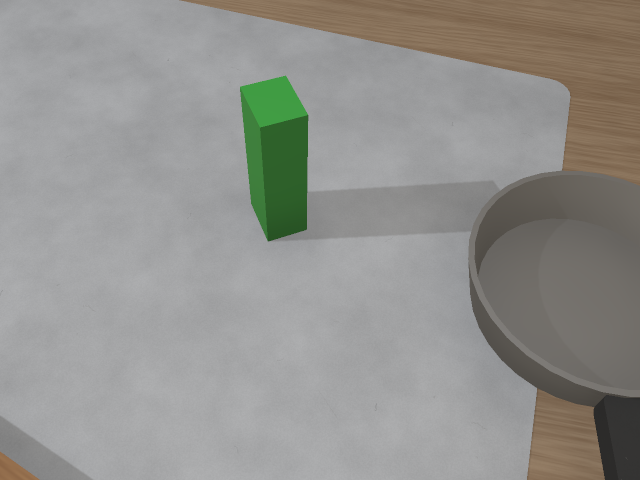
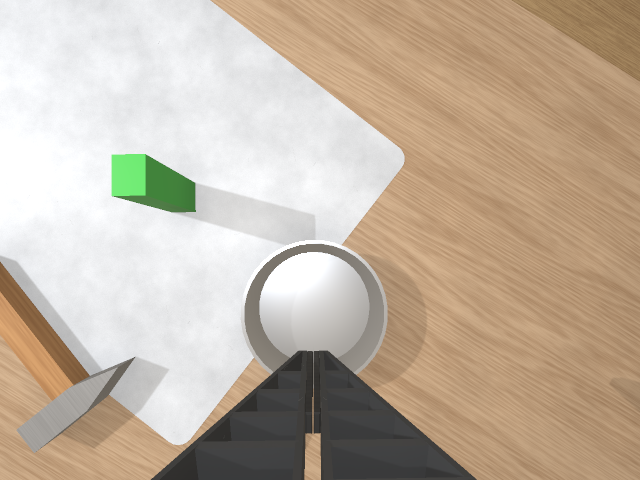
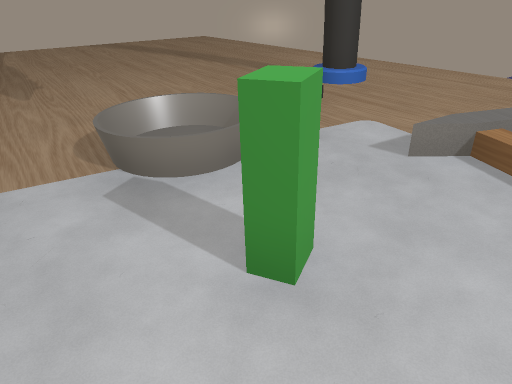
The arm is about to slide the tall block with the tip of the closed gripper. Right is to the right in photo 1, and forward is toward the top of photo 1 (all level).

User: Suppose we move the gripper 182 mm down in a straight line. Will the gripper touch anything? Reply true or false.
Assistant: false
